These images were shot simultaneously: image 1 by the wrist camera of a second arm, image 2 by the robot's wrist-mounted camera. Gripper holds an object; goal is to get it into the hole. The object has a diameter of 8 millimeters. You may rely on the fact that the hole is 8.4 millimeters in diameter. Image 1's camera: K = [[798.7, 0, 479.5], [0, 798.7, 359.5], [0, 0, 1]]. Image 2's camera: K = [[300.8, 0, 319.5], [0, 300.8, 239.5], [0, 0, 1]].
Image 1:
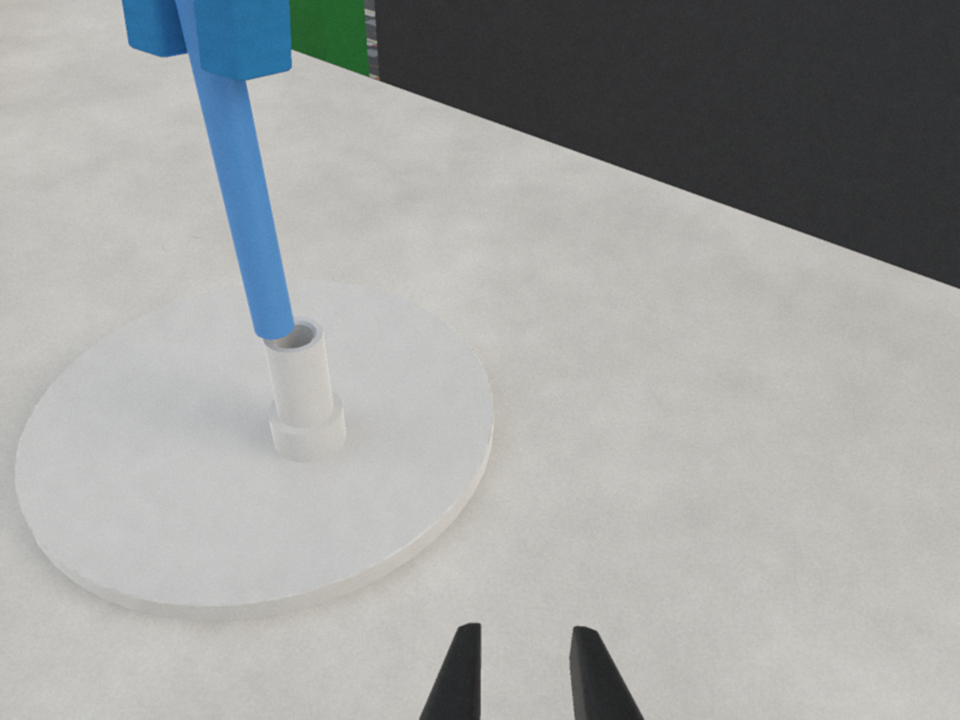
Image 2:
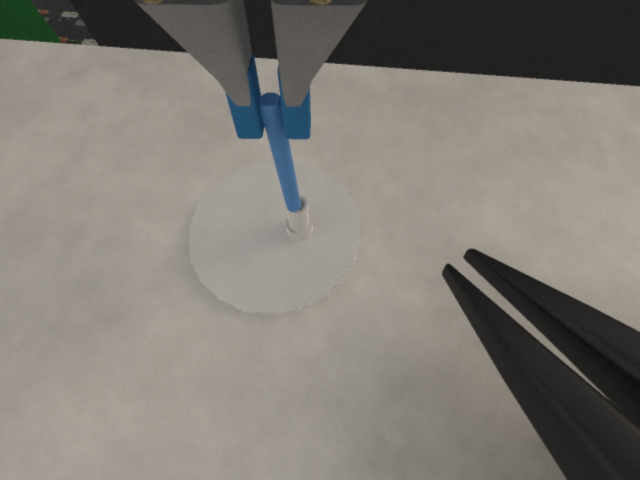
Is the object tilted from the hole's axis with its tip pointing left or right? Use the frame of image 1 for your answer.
right
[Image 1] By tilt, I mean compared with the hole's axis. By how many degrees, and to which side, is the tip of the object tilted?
1.6° to the right
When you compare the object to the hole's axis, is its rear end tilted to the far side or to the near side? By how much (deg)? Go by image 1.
far side, 2.0°
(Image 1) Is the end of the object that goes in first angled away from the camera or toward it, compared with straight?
toward
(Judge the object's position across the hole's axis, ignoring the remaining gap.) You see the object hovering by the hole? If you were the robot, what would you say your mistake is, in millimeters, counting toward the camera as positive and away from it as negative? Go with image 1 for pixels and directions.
+1.1 mm
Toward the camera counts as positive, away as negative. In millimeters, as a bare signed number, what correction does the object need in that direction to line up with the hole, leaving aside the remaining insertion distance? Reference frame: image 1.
-1.1
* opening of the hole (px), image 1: [292, 334]
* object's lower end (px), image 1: [275, 329]
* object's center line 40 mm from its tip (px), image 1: [233, 138]
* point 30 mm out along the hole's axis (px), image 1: [270, 202]
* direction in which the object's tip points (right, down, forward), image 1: [0.02, 0.79, 0.61]
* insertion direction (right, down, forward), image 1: [-0.02, 0.77, 0.63]
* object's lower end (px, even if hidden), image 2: [293, 206]
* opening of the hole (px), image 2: [296, 203]
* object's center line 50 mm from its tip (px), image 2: [277, 135]
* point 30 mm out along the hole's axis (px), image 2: [292, 167]
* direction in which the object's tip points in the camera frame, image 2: [0.05, 0.44, 0.89]
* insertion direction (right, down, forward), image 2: [0.00, 0.44, 0.90]
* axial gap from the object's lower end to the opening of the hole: 2.6 mm
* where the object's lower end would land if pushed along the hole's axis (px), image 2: [294, 208]
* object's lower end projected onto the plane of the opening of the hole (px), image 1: [277, 339]
